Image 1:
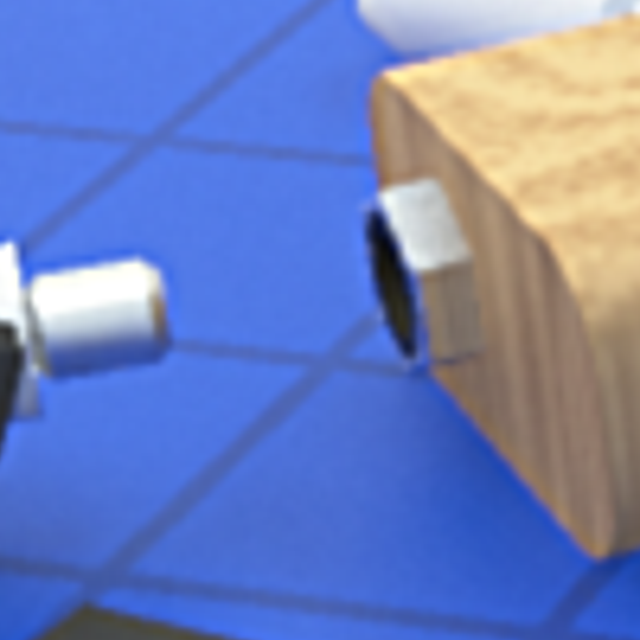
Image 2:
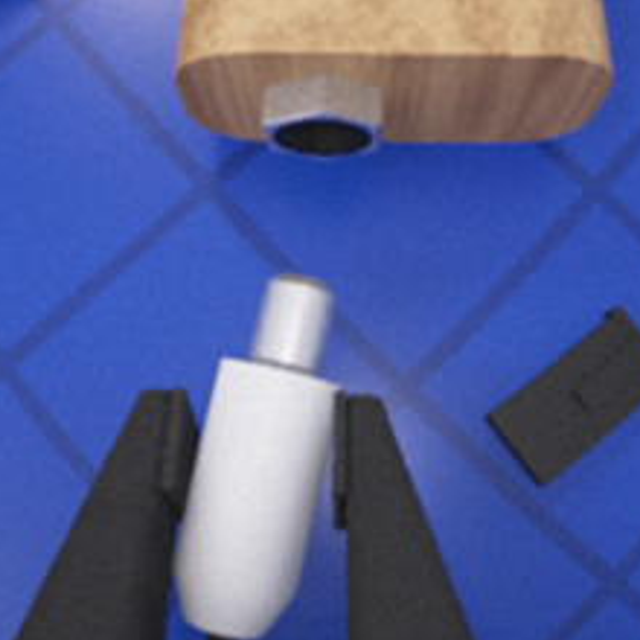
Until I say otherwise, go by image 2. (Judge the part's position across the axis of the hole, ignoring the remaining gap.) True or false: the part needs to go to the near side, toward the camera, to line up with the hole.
False
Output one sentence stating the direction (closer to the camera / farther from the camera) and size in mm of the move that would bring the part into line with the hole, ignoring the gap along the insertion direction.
Move it 2.5 mm farther from the camera.
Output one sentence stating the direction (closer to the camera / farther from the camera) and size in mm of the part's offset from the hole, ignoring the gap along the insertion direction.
The part is 2.5 mm closer to the camera.
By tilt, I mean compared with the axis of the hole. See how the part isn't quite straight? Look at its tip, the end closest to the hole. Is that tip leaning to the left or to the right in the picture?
Right
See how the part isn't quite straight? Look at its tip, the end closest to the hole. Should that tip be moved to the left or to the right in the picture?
Left
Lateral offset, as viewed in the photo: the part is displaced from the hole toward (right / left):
Left
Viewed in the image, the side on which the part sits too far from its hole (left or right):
Left
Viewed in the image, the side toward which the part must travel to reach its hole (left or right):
Right
